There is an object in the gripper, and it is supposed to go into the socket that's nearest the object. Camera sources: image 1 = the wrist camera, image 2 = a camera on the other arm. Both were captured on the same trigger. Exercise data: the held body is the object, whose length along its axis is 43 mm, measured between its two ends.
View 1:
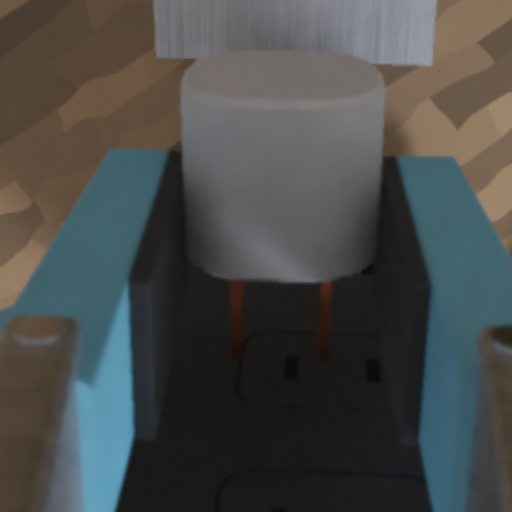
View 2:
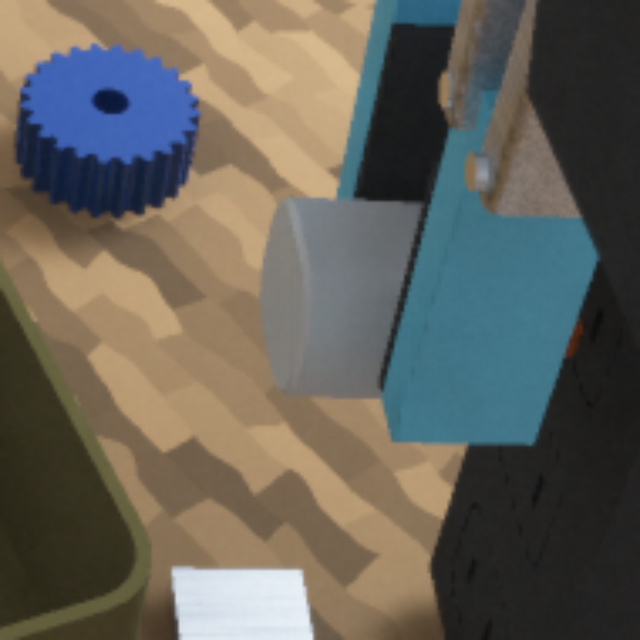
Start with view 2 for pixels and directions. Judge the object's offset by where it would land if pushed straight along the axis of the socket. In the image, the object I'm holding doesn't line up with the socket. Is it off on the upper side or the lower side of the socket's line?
lower
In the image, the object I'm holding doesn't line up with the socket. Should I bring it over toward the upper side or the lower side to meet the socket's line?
upper
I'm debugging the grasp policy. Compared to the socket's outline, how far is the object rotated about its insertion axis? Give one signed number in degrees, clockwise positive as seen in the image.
-2°
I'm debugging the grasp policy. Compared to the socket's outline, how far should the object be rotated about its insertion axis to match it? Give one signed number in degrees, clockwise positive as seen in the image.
2°
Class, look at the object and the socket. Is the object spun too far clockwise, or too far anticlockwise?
anticlockwise
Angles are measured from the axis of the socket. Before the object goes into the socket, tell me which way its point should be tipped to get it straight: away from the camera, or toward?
Toward
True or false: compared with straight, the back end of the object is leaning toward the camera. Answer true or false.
true
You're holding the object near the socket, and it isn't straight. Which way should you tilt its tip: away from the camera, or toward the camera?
toward
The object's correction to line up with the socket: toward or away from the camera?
Away
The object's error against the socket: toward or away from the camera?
Toward
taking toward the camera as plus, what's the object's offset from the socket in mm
+9.6 mm
